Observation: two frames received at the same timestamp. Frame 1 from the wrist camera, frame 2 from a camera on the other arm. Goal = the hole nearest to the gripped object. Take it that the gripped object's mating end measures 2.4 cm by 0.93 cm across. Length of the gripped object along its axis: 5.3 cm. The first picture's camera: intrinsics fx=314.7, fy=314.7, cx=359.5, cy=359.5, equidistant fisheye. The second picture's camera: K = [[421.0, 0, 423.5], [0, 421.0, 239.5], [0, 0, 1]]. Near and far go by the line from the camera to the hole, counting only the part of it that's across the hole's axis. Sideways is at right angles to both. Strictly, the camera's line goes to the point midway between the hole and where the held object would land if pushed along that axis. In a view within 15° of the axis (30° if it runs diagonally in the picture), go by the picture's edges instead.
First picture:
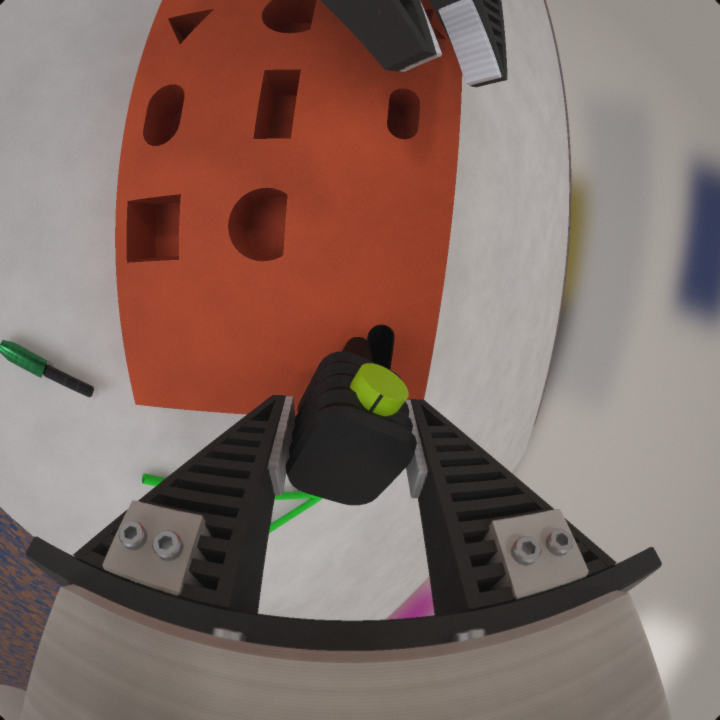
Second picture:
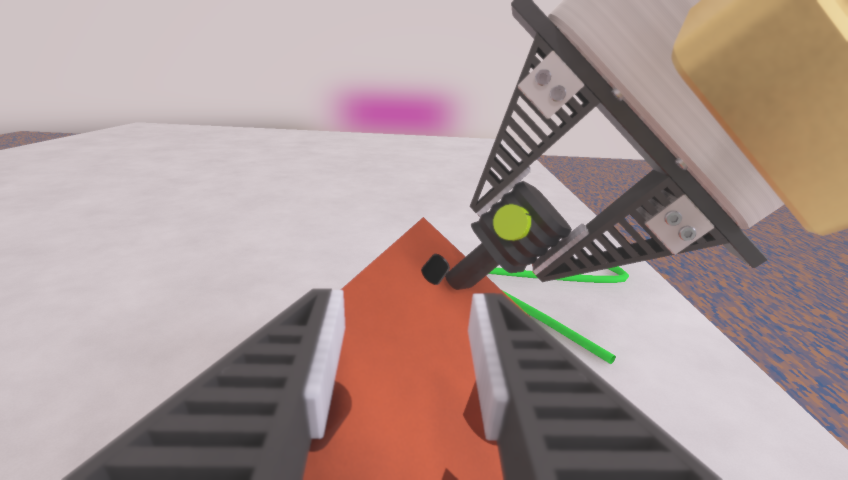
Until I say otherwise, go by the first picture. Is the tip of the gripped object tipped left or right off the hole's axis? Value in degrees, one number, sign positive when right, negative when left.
7

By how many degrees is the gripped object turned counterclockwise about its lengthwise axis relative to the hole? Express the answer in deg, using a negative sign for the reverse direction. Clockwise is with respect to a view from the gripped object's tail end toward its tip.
-22

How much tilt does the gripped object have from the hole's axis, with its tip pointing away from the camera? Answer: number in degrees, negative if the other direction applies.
-6

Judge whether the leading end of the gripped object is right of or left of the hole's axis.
Left

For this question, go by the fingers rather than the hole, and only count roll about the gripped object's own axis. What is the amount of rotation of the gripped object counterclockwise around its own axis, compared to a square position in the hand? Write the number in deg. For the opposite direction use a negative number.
-25

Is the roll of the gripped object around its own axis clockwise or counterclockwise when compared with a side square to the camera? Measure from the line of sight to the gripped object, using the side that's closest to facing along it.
Clockwise
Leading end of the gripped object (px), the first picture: (348, 361)
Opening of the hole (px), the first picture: (379, 355)
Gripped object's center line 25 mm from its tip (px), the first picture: (348, 401)
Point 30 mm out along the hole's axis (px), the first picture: (394, 390)
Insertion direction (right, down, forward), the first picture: [-0.11, -0.37, 0.92]
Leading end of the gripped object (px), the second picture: (458, 281)
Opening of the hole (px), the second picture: (436, 268)
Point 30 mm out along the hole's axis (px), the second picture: (478, 226)
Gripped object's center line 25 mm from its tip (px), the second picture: (498, 247)
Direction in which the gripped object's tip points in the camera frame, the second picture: [-0.68, 0.64, 0.36]
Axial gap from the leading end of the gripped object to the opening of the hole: 2.0 mm
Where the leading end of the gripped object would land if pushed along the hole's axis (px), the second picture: (455, 283)
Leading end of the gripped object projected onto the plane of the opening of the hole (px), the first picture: (348, 359)
